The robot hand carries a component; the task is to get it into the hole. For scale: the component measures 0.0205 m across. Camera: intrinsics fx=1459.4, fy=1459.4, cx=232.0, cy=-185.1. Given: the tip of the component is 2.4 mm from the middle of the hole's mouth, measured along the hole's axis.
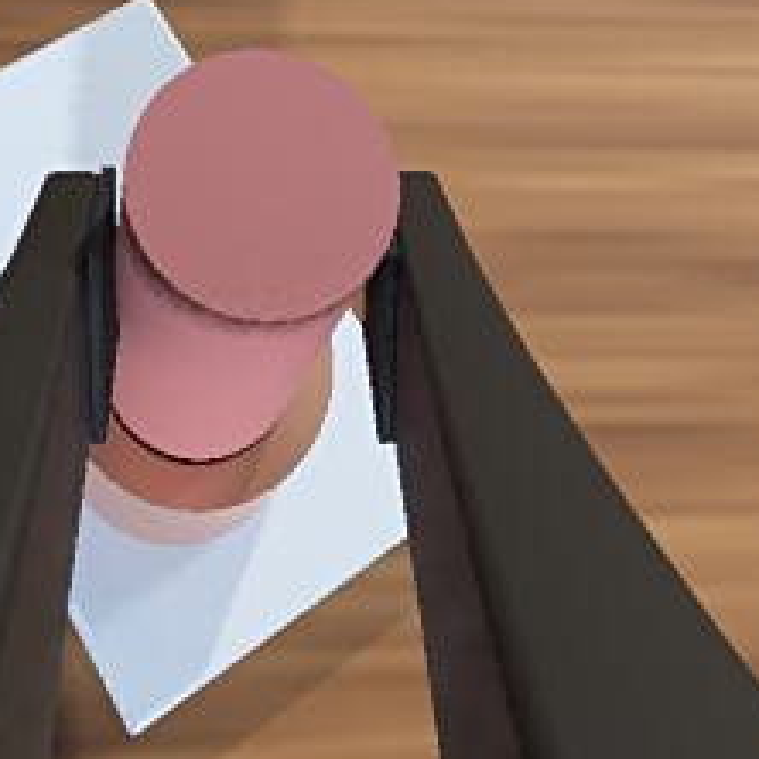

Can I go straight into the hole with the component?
Yes. It's lined up and straight, so push it straight in.

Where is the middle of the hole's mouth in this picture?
(197, 360)

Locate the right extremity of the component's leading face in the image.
(295, 357)

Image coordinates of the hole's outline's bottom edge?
(195, 465)

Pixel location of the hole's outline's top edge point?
(198, 262)

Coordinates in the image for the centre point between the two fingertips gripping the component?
(241, 252)

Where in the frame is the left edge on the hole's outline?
(99, 357)

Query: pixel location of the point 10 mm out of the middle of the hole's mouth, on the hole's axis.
(206, 337)

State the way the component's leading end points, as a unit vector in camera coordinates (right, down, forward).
[-0.10, 0.54, 0.83]

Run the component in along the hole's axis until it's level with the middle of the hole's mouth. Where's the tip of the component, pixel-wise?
(197, 360)

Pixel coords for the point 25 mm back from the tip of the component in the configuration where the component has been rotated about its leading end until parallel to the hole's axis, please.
(224, 291)
